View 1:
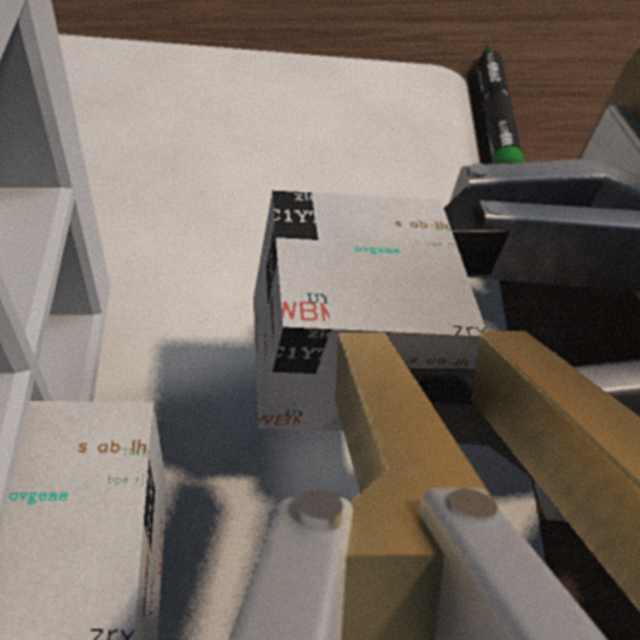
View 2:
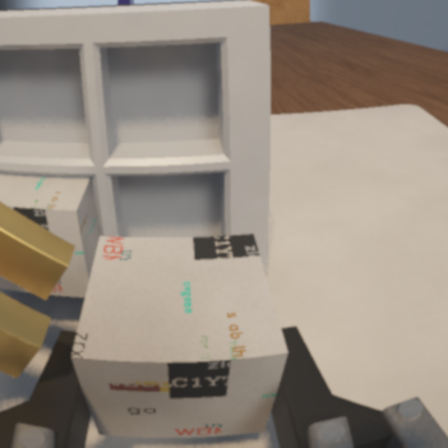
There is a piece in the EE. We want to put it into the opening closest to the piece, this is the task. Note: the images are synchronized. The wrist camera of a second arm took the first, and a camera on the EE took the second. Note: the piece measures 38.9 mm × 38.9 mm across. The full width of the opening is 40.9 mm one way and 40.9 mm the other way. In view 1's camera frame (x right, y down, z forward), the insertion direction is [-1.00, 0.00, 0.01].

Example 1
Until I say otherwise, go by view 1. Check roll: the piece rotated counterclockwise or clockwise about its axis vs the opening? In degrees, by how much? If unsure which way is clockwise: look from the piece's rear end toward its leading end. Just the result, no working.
1.9° clockwise
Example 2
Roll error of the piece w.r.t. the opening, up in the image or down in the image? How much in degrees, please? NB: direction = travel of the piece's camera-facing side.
1.9° up
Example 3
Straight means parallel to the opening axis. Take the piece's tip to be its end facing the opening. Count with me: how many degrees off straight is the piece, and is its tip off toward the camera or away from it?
3.3 degrees, toward the camera.
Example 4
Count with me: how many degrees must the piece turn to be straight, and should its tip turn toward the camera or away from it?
3.3 degrees, away from the camera.
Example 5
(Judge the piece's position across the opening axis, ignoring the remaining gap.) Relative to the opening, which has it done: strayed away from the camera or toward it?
toward
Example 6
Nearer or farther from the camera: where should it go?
farther
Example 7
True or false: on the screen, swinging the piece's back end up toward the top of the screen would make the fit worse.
False
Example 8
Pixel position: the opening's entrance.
(76, 333)
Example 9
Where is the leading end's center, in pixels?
(265, 309)
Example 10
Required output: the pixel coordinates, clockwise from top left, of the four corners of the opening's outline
(75, 210), (100, 314), (78, 452), (42, 360)
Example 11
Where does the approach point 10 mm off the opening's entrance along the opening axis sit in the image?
(119, 333)
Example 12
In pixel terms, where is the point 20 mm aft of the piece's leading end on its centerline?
(351, 314)
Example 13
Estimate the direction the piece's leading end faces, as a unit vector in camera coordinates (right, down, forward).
[-1.00, -0.05, -0.04]
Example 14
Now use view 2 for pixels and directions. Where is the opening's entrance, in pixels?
(170, 224)
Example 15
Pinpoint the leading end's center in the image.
(177, 288)
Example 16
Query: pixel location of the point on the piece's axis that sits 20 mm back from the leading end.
(179, 342)
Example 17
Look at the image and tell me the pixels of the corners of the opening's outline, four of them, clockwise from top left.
(110, 178), (224, 173), (225, 261), (121, 265)
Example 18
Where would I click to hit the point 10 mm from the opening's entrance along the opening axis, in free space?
(170, 238)
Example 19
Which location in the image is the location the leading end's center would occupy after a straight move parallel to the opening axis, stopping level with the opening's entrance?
(176, 210)
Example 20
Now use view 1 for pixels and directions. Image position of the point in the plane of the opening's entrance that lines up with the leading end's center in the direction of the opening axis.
(73, 309)
